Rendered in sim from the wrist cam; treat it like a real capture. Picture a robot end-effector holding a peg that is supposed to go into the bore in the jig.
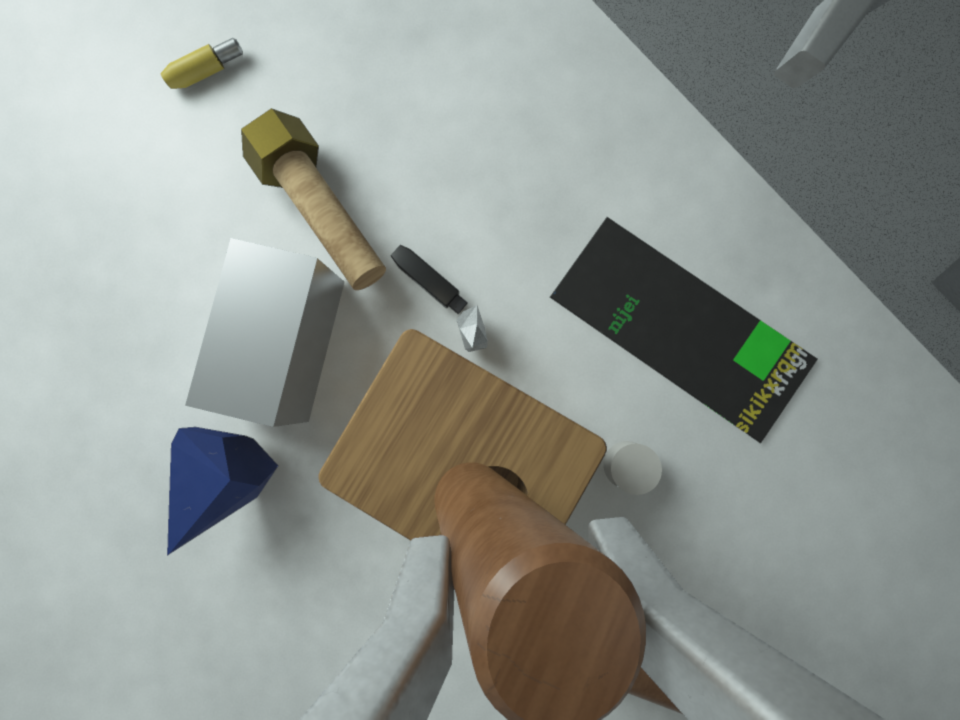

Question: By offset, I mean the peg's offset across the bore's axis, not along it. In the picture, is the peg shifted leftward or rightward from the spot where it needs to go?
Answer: It's shifted leftward.
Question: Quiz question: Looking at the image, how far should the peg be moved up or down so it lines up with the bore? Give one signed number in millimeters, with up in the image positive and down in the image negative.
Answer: -4.7 mm
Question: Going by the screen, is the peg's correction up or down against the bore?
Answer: The correction is down on the screen.
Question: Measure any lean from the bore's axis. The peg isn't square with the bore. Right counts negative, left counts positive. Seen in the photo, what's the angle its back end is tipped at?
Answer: -9°
